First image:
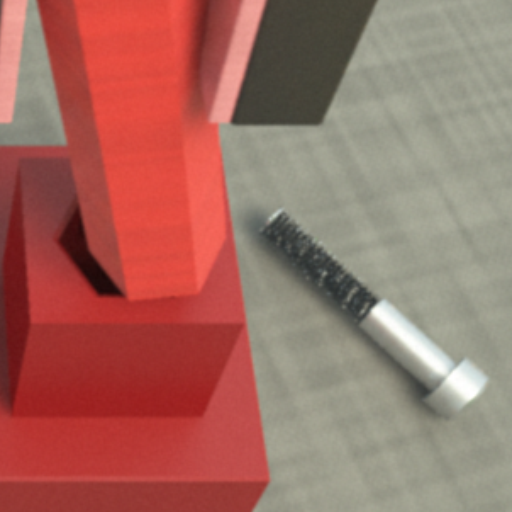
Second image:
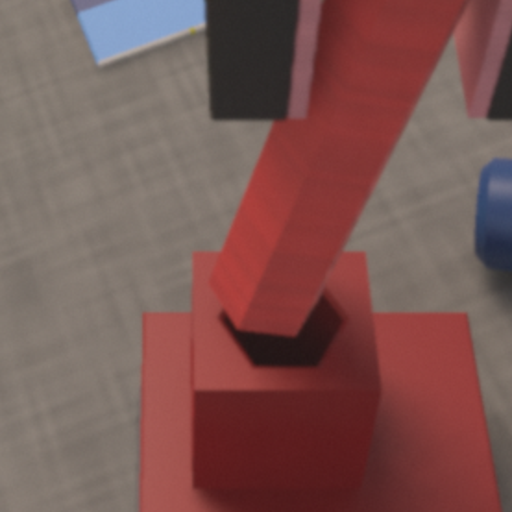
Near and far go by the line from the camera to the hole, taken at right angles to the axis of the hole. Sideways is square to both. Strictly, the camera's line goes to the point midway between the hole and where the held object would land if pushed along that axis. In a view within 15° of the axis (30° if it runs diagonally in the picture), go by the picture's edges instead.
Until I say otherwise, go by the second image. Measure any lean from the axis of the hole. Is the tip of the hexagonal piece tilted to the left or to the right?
The tip is tilted to the left.

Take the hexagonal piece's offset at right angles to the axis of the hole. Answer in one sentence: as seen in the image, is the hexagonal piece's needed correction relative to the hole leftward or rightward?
Its needed correction is rightward.

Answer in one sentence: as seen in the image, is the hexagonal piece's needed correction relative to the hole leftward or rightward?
Its needed correction is rightward.

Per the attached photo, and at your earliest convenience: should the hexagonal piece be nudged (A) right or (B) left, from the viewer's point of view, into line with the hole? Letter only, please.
A

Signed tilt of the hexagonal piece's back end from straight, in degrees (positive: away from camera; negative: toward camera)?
+3°

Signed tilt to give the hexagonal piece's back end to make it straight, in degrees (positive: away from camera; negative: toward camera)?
-3°

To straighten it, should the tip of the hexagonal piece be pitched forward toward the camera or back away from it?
The tip should be pitched back away from the camera.

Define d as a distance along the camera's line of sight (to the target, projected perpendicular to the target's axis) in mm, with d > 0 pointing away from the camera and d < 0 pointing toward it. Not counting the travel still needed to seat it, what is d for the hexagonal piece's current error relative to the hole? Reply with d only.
2.0

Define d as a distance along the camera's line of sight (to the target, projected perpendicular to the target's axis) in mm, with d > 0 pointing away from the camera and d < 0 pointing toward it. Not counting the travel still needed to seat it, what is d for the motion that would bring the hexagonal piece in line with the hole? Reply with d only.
-2.0

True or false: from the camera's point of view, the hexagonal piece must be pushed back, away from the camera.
False
